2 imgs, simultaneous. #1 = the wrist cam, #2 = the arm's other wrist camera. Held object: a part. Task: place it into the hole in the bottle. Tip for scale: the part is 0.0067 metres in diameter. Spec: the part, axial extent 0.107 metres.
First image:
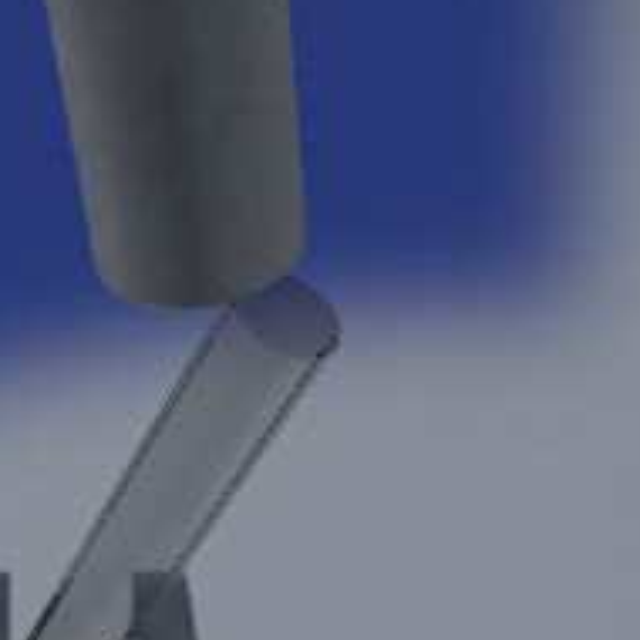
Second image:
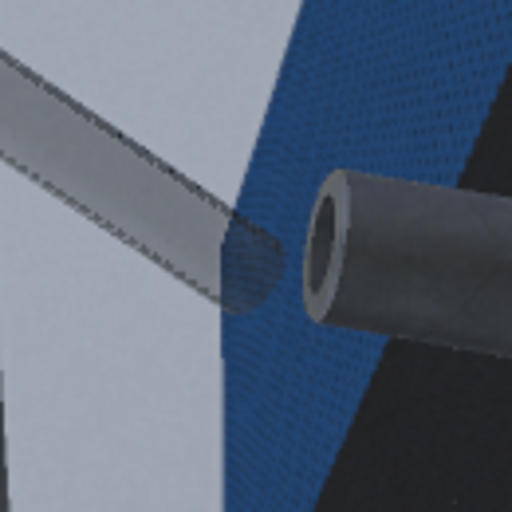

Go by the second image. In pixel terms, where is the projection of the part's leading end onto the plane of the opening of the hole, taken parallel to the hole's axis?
(306, 286)
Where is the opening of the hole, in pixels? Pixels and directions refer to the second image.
(321, 244)
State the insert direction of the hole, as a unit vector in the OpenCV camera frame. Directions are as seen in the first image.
[-0.18, -0.71, -0.68]
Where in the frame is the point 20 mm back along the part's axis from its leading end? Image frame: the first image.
(151, 525)
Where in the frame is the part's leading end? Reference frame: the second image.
(253, 277)
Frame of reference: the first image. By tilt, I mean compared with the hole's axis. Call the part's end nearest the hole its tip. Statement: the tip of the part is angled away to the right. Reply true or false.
true
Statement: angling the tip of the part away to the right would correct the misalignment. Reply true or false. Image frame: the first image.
false
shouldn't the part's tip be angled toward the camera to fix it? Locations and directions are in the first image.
no
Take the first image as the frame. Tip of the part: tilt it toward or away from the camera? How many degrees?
Away, 9.6°
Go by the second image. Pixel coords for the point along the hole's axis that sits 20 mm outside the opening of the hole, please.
(50, 197)
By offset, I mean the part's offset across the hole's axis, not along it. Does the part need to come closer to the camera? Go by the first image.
No.
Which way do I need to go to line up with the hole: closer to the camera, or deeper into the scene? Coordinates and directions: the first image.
Deeper into the scene.
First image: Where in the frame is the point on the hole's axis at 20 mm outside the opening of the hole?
(235, 520)
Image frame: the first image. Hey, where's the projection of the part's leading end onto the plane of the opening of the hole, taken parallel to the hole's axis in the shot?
(281, 254)
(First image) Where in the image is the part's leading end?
(286, 314)
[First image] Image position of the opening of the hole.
(200, 252)
